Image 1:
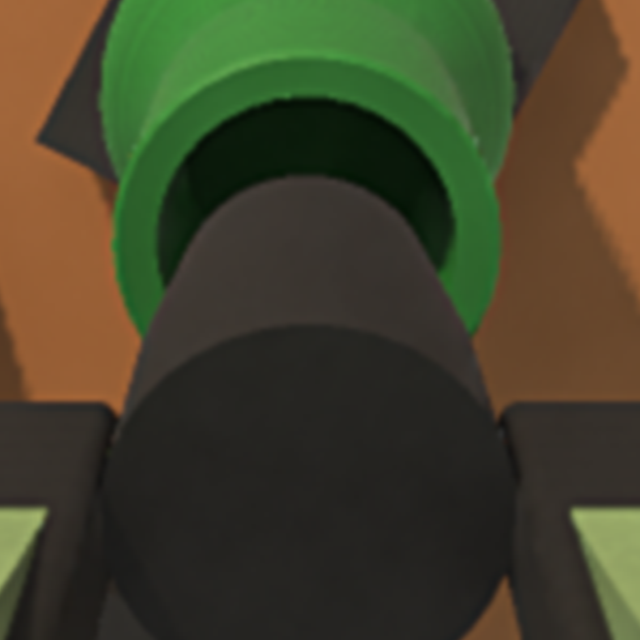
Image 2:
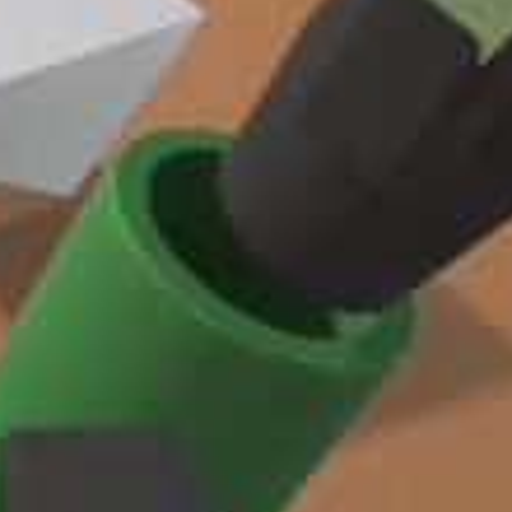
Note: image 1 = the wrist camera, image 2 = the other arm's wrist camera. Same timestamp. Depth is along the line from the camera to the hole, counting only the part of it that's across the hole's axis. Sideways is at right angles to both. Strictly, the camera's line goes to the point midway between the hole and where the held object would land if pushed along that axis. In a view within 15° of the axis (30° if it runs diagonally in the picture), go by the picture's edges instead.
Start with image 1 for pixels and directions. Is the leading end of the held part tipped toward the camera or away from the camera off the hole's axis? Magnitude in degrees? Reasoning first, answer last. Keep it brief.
If it were straight, the held part would be seen about 18° from end-on
It's seen about 24° from end-on
Its back end leans 24 - 18 = 6° away from the camera, so its leading end points toward the camera
So: toward, 6°
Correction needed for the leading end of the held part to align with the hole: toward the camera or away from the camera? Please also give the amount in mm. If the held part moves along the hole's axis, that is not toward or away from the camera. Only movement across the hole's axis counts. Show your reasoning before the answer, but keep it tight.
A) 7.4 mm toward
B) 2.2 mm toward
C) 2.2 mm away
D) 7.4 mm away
Image 1: leading end at (305, 295), hole at (306, 243)
Image 2: leading end at (310, 225), hole at (265, 240)
Let g be the gap along the axis, d the offset away from image 1's camera, and s the offset to the right in image 1
s ≈ -0.1 mm
In image 1 it looks 3.2 mm out along the axis: 0.28 g + 0.96 d = 3.2
In image 2 it looks 2.8 mm out along the axis: 0.85 g - 0.17 d + 0.51 s = 2.8
Solving: g = 3.8 mm, d = 2.2 mm
So: B
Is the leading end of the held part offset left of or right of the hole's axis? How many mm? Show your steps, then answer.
Leading end at (305, 295), hole at (306, 243)
Gap along the axis ≈ 3.7 mm
Pushed straight in, it lands at (305, 277)
Its miss has a component of 0.9 px left
Scale that way ≈ 15.47 px/mm
Offset = 0.9 / 15.47 = 0.1 mm
So: left, 0.1 mm
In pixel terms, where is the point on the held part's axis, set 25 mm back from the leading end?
(308, 510)
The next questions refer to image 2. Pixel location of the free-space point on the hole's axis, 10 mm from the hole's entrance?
(331, 142)
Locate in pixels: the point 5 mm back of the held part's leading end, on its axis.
(350, 181)
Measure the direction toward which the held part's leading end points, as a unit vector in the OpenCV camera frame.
[-0.44, 0.70, 0.56]
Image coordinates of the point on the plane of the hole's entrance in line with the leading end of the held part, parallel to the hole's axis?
(286, 261)
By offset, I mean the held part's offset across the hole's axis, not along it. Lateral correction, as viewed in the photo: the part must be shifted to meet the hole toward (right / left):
Left
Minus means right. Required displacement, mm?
2.1 mm
